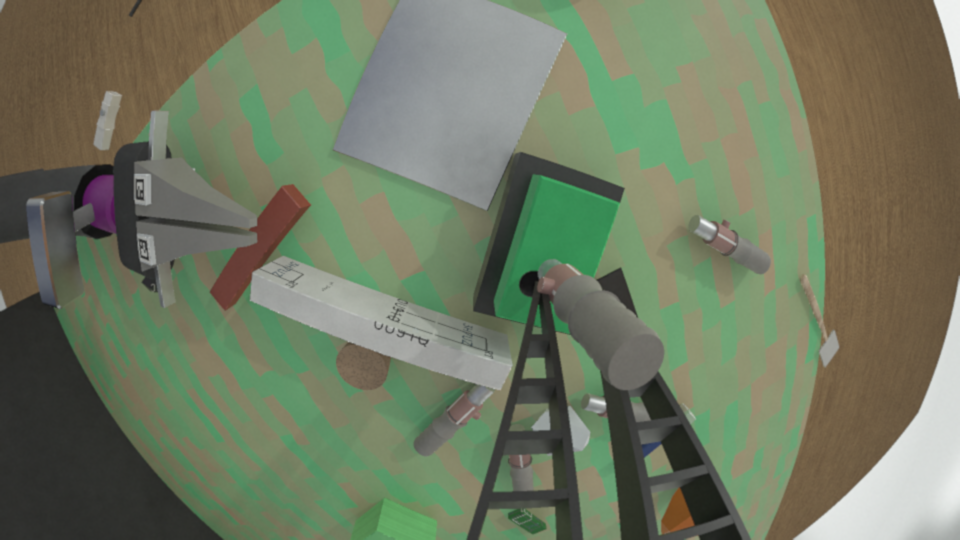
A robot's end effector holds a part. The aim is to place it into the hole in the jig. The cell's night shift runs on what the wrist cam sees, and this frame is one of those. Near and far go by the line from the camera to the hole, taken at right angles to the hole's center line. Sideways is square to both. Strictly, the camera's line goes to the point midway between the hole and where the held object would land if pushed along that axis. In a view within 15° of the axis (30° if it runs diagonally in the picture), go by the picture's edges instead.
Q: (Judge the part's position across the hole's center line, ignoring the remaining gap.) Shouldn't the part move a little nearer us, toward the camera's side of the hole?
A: No

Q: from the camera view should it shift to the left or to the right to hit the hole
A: to the left

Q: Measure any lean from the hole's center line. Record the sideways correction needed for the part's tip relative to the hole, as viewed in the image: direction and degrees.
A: Right, 4°
